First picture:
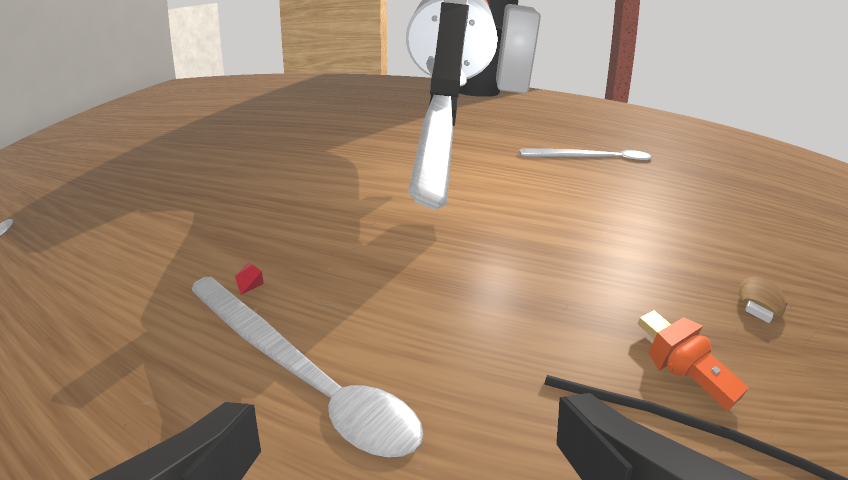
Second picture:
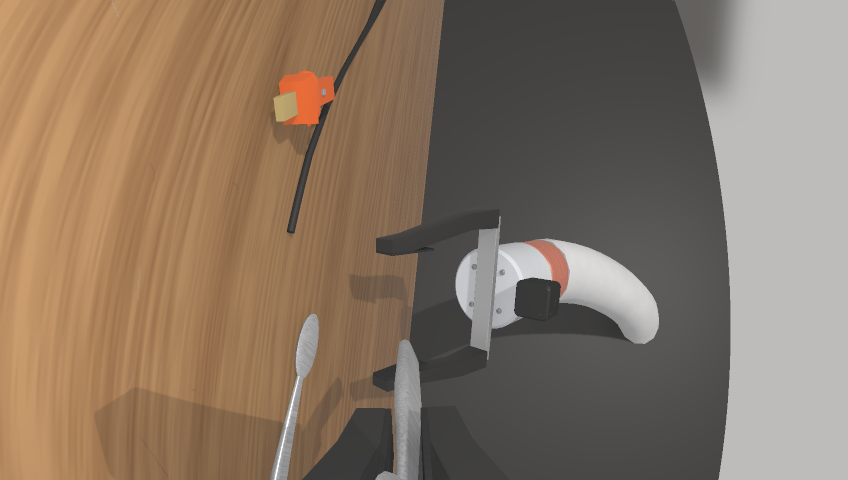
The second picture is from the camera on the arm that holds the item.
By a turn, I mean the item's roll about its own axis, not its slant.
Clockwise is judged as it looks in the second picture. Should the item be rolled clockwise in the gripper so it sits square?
yes
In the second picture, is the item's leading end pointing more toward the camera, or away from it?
away
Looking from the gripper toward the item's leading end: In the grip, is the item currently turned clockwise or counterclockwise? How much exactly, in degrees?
20.4° counterclockwise
